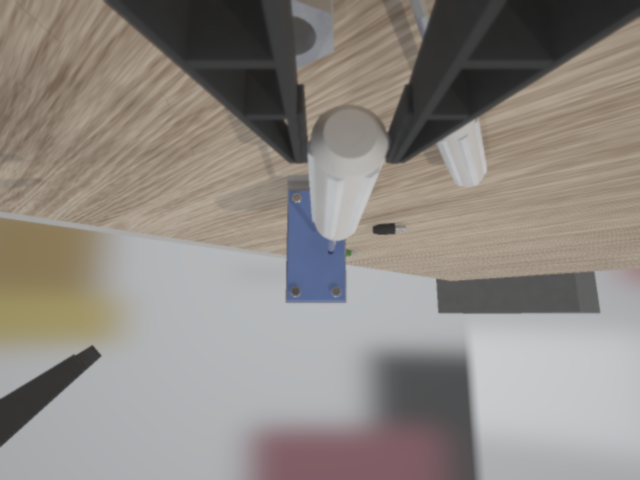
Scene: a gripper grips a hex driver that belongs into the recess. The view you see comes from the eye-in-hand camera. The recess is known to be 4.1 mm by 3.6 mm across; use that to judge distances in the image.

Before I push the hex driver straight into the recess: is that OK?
Yes. It's lined up and straight, so push it straight in.
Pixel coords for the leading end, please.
[331, 248]
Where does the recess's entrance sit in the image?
[330, 251]
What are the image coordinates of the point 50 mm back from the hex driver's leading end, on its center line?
[334, 229]
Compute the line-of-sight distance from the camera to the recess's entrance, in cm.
23.7 cm
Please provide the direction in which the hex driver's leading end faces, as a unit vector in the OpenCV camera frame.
[0.00, 0.20, 0.98]
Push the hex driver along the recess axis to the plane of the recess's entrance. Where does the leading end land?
[330, 251]
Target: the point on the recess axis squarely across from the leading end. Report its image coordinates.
[331, 248]
